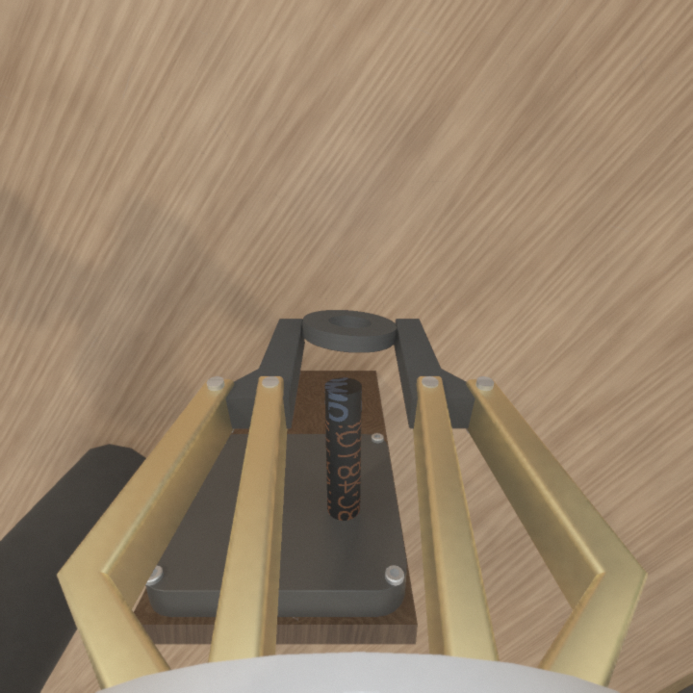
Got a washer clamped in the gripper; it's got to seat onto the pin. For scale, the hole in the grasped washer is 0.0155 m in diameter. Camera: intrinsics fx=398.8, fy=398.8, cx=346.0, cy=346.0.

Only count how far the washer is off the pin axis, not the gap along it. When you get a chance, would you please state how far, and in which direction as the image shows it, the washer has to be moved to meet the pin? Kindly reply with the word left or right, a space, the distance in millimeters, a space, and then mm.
left 2.0 mm
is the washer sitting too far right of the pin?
yes
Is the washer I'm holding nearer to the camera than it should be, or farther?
It's nearer than it should be.
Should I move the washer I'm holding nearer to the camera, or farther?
I should move it farther.
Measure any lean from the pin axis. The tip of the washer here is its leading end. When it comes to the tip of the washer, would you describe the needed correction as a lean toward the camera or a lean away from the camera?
Away
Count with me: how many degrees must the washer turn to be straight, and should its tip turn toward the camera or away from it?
2.3 degrees, away from the camera.
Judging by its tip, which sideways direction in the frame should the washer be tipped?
Right
